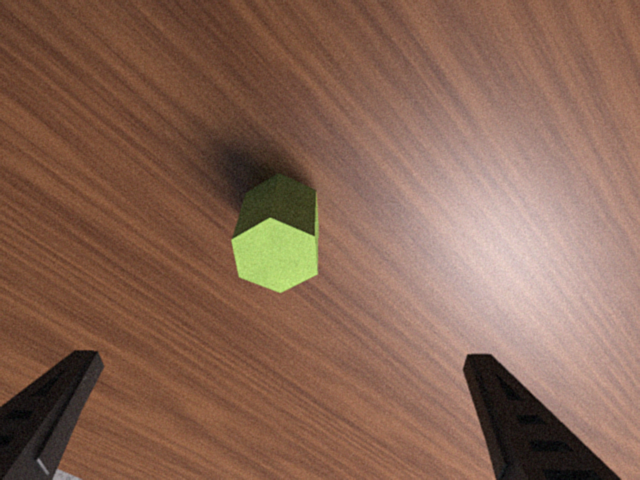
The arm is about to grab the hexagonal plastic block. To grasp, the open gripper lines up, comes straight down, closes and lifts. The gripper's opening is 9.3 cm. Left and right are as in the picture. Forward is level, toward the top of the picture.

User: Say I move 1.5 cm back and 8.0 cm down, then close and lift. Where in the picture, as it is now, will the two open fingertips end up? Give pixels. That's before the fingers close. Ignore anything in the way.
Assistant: [192, 231] and [409, 233]

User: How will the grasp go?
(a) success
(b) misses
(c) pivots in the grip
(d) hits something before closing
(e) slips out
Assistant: a
